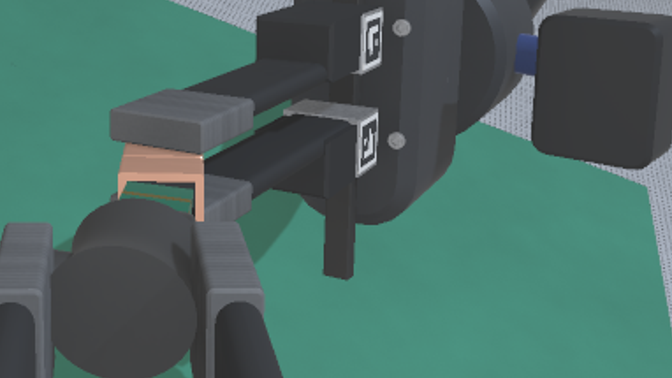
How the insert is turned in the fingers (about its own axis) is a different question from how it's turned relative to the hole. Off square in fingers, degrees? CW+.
+5°

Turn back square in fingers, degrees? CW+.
-5°

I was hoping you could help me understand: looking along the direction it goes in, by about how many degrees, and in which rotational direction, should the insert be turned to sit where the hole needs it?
5° counterclockwise

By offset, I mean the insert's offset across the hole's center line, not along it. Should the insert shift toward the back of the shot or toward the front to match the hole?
Toward the back

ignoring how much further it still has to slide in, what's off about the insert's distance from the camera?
it's too close

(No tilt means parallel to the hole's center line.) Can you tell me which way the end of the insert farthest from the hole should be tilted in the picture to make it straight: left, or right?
Right

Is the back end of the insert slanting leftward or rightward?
It slants leftward.
